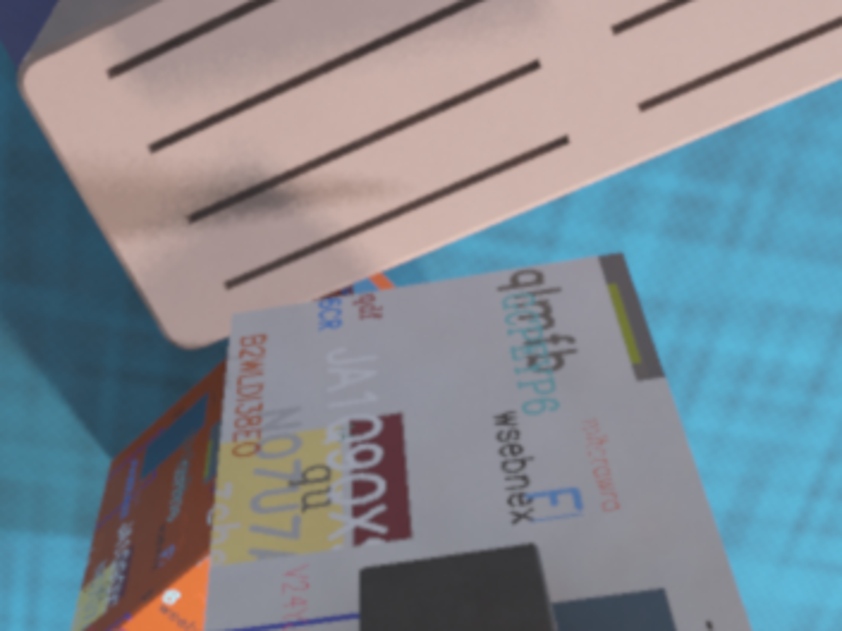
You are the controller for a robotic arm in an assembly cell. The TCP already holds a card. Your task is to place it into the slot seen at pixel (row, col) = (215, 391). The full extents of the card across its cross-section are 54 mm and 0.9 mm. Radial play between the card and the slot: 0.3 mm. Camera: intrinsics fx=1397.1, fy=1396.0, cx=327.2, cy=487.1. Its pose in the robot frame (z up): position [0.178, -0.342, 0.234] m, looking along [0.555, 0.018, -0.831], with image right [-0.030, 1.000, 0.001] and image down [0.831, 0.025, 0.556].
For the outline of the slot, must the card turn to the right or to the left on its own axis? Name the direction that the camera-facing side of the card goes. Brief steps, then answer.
Across its leading end, its midline runs from (242, 314) to (612, 255)
Matched to the slot, that would run from (257, 351) to (603, 214)
So it's rolled about 15° to the right
So: Left

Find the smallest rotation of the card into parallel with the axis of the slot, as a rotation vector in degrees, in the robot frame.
[0, -5, 0]

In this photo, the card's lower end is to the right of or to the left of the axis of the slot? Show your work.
Leading end at (424, 285), slot at (391, 215)
Gap along the axis ≈ 16.1 mm
Pushed straight in, it lands at (418, 237)
Its miss has a component of 24.5 px to the right
Scale that way ≈ 6.86 px/mm
Offset = 24.5 / 6.86 = 3.6 mm
So: Right

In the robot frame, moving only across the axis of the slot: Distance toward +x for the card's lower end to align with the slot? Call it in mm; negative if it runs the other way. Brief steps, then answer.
Move to the right ≈ -3.6 mm, along [-0.17, 0.99, 0.00]
Move away from the viewer ≈ -4.1 mm, along [0.99, 0.17, 0.00]
x: -3.6 × -0.17 + -4.1 × 0.99 = -3.4 mm
So: -3.4

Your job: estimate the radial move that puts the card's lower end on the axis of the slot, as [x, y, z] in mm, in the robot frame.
[-3.4, -4.2, 0.0]

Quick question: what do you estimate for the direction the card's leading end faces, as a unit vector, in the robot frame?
[-0.09, -0.01, -1.00]

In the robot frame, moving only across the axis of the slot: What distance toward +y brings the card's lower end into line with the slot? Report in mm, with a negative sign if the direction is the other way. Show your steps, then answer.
Move to the right ≈ -3.6 mm, along [-0.17, 0.99, 0.00]
Move away from the viewer ≈ -4.1 mm, along [0.99, 0.17, 0.00]
y: -3.6 × 0.99 + -4.1 × 0.17 = -4.3 mm
So: -4.3

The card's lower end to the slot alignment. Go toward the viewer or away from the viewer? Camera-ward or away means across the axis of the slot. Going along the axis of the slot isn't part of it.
Toward

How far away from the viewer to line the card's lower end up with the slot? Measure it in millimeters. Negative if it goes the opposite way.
-4.1

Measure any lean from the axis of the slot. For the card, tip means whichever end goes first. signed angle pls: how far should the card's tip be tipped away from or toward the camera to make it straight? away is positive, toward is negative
+5°
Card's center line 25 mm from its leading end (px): (436, 389)
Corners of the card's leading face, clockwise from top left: (241, 311), (612, 252), (612, 258), (243, 317)
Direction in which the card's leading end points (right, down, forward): [-0.01, -0.63, 0.78]
